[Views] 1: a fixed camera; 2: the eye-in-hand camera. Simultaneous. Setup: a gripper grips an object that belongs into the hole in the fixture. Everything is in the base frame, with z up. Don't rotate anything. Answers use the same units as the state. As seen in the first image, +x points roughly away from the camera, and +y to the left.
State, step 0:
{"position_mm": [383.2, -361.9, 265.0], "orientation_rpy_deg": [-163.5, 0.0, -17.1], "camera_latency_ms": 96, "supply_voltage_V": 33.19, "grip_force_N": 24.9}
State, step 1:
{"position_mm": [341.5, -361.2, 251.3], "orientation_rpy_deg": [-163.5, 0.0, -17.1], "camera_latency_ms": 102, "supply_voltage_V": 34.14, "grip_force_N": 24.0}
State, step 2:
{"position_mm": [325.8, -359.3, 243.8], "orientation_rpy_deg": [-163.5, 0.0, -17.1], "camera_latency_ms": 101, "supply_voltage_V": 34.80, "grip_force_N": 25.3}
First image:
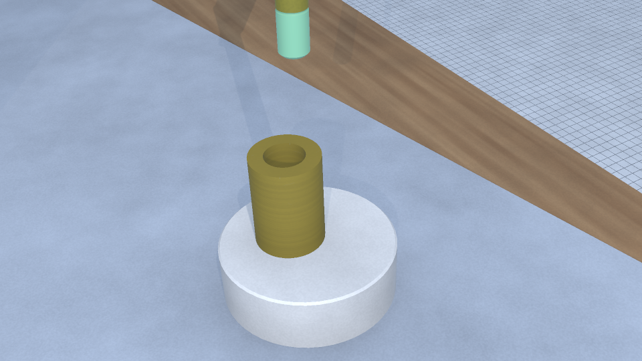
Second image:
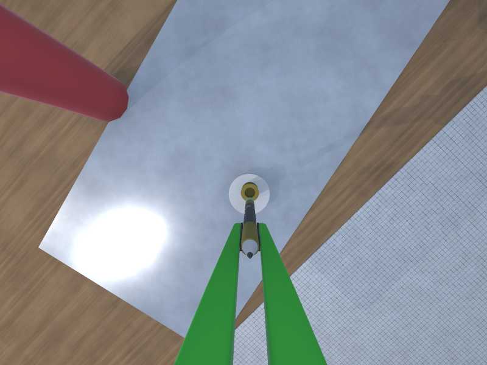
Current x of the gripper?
325.8
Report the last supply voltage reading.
34.80 V
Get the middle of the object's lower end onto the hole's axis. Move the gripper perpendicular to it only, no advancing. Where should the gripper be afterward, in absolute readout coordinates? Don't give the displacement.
[327.5, -354.0, 243.8]
